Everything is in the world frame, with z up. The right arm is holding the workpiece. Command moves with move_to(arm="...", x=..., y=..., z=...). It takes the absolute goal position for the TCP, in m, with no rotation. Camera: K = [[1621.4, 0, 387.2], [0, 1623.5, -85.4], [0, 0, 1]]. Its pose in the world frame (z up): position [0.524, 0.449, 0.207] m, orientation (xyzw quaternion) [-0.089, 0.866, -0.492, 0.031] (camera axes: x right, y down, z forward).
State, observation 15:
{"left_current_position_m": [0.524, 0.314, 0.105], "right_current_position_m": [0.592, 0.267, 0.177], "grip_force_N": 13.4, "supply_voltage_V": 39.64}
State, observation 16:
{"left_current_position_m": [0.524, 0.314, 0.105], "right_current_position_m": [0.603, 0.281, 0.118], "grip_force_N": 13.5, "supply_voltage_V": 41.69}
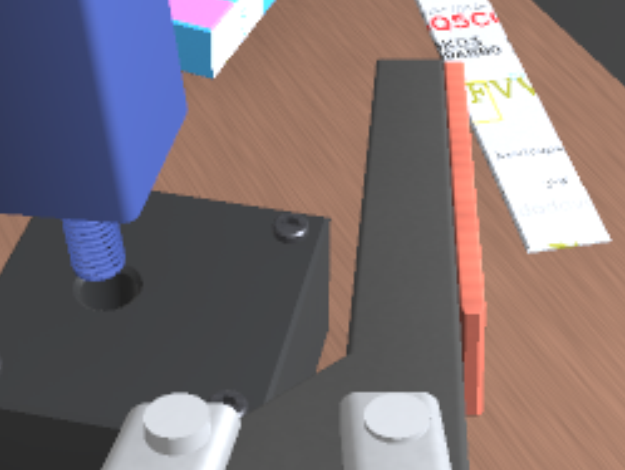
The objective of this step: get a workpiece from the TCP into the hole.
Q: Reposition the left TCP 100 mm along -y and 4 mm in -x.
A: move_to(arm="left", x=0.520, y=0.214, z=0.105)
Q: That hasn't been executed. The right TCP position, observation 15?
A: [0.592, 0.267, 0.177]
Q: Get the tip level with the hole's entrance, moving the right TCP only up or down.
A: move_to(arm="right", x=0.603, y=0.281, z=0.109)
